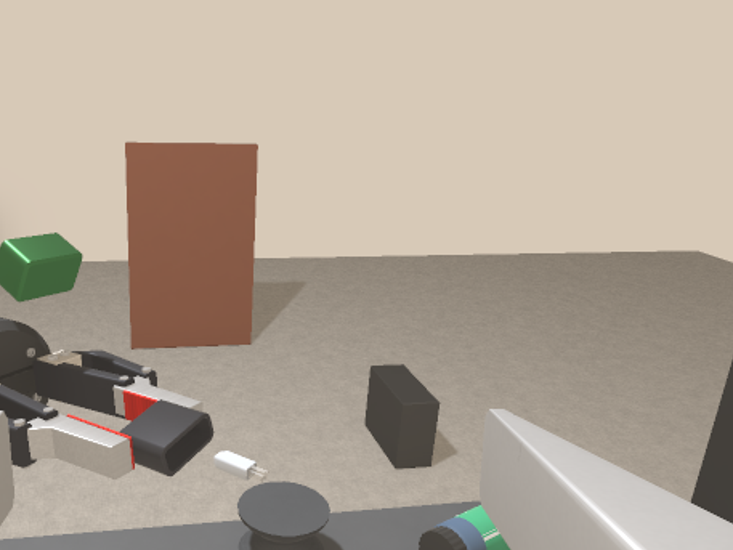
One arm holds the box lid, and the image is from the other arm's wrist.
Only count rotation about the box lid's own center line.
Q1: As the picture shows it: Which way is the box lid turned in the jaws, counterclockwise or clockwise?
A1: Counterclockwise
